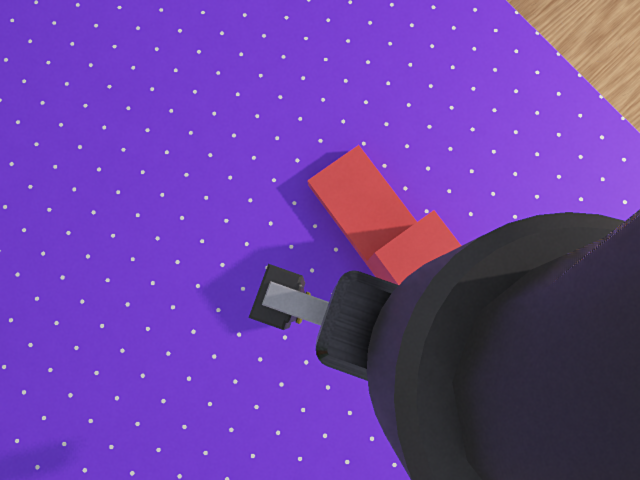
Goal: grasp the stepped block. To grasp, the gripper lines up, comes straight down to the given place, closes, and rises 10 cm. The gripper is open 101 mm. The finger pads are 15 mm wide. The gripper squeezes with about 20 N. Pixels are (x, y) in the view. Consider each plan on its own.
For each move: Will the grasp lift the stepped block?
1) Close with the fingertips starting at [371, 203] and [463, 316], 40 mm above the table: Yes.
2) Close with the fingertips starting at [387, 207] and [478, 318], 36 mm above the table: Yes.
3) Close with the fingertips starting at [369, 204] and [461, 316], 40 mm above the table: Yes.
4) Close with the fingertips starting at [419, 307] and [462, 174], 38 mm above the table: No.
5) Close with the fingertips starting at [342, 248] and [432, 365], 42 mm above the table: No.
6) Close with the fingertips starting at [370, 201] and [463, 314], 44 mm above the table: Yes.
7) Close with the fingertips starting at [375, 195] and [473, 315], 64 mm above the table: Yes.
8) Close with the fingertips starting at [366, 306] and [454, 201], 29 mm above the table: Yes.
